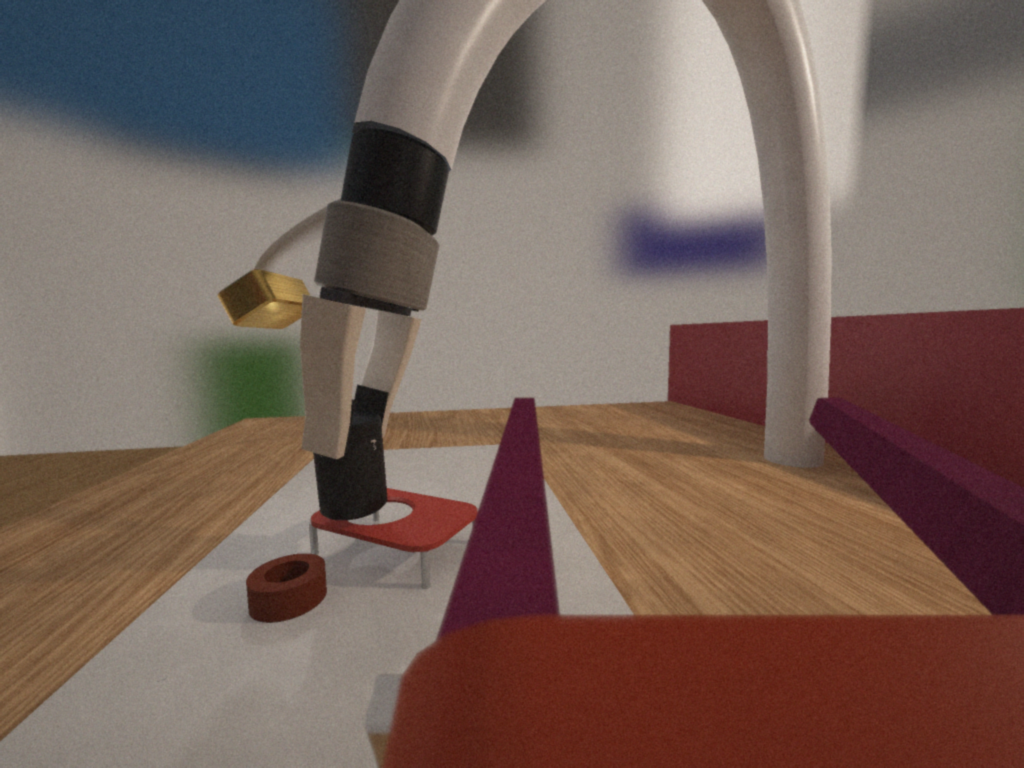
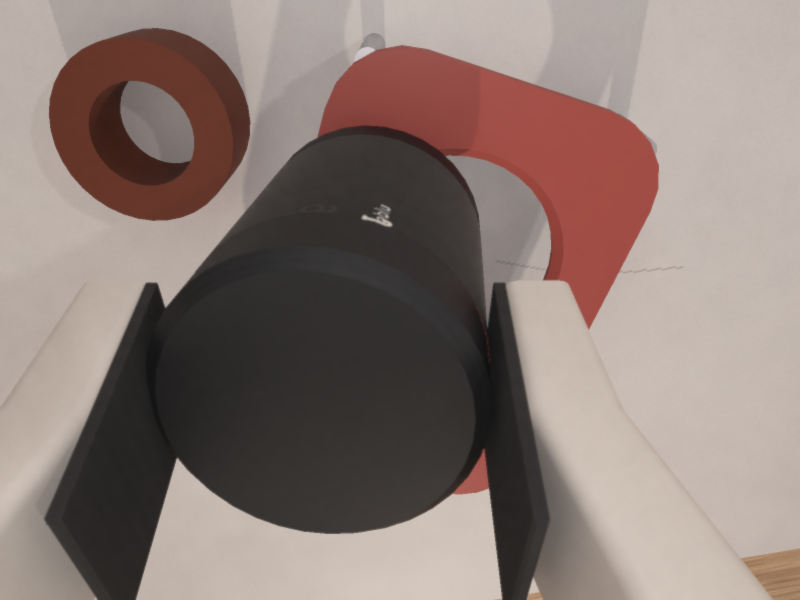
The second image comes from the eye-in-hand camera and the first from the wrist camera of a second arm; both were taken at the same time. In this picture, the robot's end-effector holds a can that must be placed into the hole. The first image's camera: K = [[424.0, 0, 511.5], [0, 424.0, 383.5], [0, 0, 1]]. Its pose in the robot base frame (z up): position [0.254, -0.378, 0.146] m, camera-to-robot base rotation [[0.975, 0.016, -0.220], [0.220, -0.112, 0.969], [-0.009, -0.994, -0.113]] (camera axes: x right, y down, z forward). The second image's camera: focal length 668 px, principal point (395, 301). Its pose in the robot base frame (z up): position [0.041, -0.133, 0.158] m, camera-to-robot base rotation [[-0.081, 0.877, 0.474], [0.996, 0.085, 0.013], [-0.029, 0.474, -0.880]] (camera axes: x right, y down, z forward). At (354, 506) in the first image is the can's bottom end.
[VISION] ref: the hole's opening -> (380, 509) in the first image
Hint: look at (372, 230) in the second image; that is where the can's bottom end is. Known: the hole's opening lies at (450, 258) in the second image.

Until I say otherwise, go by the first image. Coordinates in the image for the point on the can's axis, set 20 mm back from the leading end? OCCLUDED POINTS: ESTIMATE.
(352, 478)
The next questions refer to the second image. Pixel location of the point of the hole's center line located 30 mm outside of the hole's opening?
(457, 329)
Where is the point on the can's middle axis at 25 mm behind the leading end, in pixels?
(354, 286)
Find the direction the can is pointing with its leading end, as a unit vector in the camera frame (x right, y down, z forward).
[0.09, -0.46, 0.88]
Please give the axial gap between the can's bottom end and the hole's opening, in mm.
8.3
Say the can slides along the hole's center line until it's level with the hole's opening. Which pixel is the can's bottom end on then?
(374, 215)
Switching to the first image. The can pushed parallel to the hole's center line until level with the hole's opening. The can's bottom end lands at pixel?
(355, 518)
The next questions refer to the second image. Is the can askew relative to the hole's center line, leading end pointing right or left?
right
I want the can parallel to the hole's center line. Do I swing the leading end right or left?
left
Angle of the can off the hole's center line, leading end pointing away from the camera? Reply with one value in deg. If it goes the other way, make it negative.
1
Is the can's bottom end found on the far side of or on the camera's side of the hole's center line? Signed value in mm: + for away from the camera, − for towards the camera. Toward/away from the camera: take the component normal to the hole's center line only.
-9.7
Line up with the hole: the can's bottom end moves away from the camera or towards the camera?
away
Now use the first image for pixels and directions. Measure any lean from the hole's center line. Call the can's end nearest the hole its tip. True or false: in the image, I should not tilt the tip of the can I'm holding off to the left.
False
